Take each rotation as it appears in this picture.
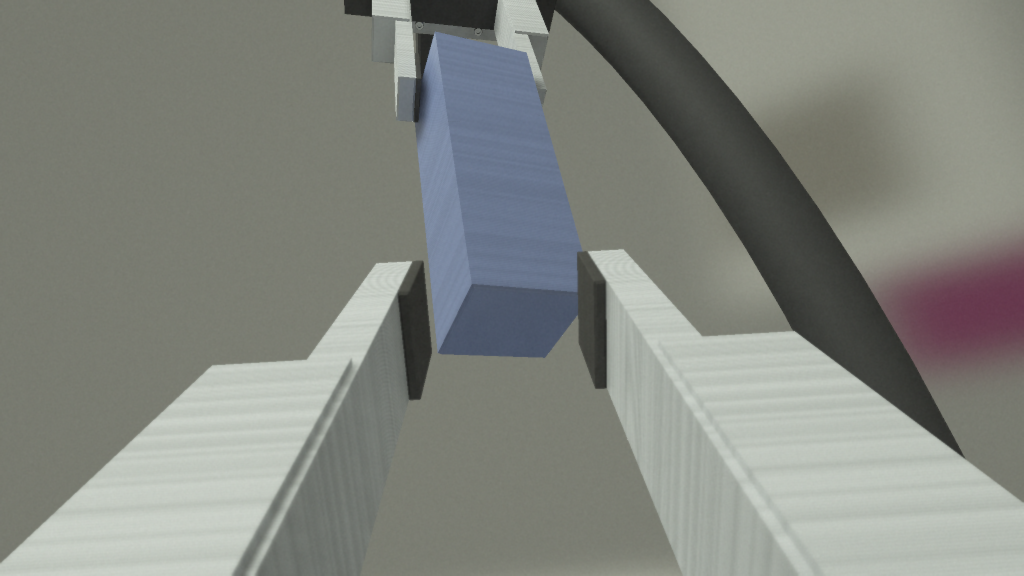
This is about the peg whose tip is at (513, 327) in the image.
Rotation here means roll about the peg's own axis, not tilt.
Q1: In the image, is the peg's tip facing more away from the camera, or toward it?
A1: toward
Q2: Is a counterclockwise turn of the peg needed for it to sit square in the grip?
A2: yes
